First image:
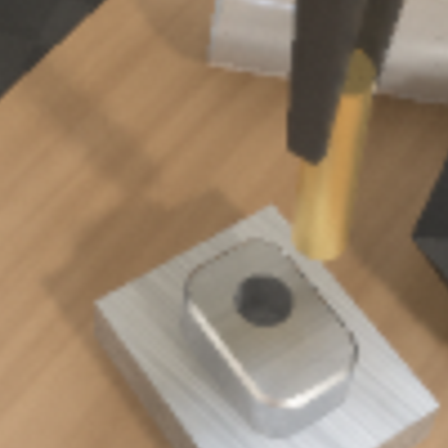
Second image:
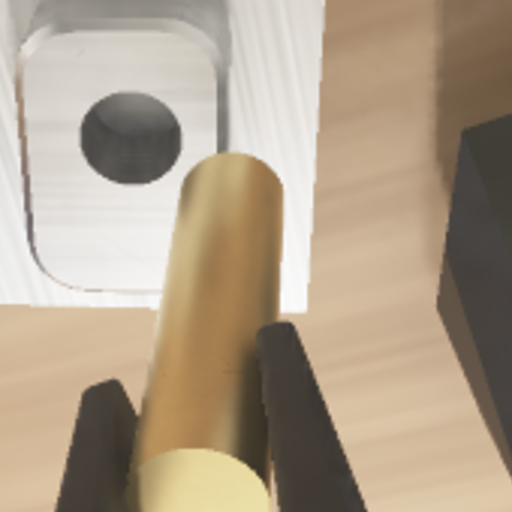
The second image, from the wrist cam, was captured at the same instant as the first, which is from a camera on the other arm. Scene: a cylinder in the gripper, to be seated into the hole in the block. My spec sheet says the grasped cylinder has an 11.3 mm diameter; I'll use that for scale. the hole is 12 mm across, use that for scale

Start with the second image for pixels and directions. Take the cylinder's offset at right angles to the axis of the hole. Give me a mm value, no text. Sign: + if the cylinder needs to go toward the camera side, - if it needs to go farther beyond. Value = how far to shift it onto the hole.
-1

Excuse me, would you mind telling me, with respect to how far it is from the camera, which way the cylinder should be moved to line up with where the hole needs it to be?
Farther from the camera

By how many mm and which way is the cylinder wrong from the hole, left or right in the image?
12 mm right

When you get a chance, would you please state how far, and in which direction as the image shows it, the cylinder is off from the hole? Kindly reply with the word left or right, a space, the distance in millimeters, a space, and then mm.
right 12 mm
